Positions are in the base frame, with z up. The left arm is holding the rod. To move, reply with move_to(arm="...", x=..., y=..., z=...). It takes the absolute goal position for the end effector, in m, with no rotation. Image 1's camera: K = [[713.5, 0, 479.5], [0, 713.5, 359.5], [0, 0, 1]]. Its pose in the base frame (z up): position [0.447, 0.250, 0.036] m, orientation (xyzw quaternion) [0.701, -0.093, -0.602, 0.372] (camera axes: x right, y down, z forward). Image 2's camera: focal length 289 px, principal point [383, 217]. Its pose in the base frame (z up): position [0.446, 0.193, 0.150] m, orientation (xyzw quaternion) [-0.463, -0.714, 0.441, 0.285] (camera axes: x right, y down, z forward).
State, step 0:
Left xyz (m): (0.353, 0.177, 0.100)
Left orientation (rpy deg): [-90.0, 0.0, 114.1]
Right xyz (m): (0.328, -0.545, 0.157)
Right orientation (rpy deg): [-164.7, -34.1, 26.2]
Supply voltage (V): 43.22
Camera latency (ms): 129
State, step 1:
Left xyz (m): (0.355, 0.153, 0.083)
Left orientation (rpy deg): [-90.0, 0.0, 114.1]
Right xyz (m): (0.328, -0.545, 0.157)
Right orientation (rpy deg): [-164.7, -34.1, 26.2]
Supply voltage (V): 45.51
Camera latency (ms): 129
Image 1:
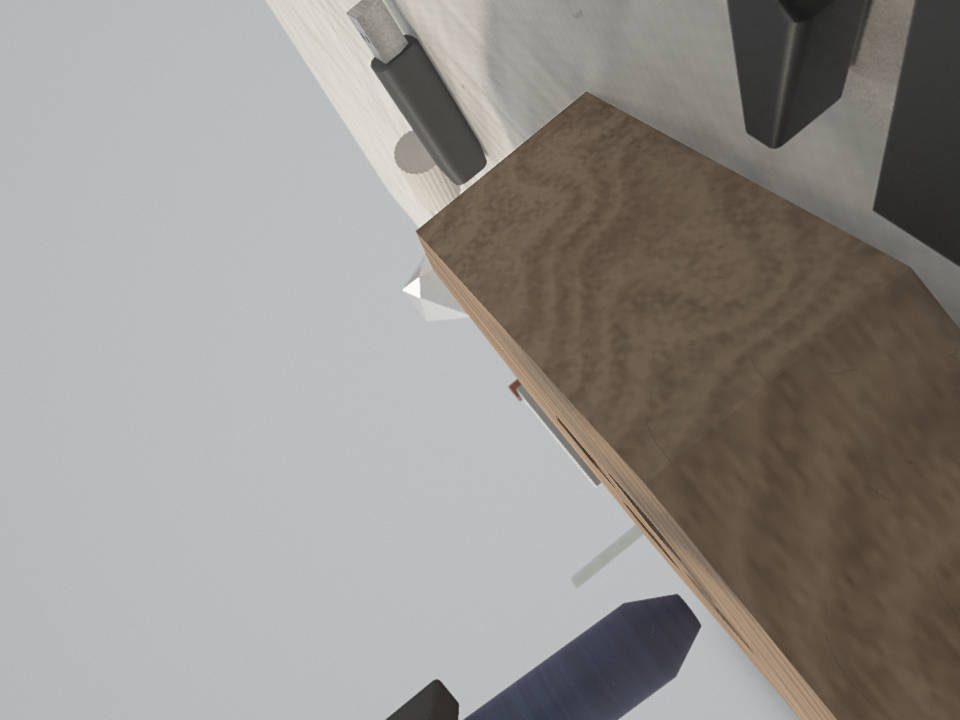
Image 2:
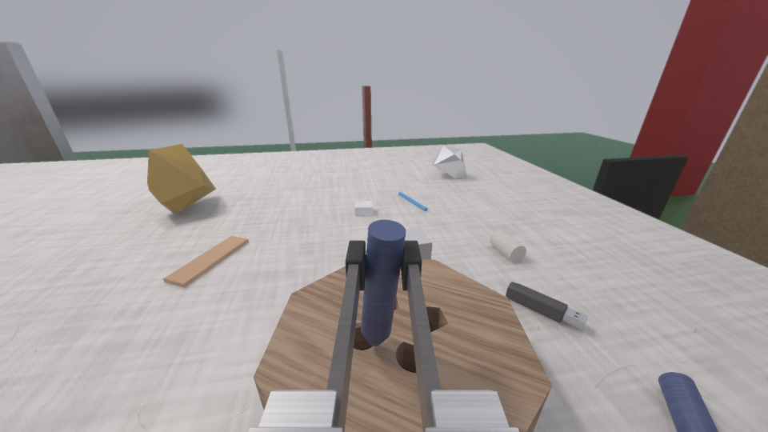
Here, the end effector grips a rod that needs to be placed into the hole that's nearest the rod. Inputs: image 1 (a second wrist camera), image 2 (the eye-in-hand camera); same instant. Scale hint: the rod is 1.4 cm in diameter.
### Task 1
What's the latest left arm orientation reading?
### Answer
[-90.0, 0.0, 114.1]
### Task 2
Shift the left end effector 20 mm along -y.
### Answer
move_to(arm="left", x=0.355, y=0.133, z=0.083)
